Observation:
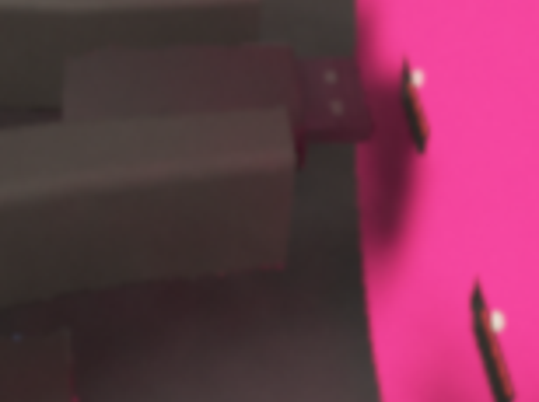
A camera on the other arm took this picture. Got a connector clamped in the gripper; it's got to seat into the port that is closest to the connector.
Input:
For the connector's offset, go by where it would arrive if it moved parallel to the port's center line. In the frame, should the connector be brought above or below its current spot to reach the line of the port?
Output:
Below
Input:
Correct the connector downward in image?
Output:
Yes
